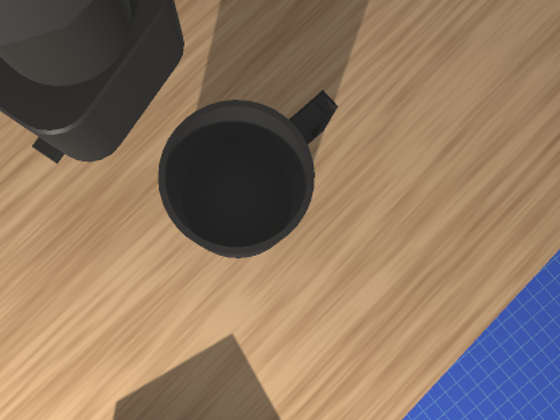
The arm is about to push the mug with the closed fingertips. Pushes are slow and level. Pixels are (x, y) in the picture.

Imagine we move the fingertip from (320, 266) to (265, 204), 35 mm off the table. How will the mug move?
It slides along with almost no turn.
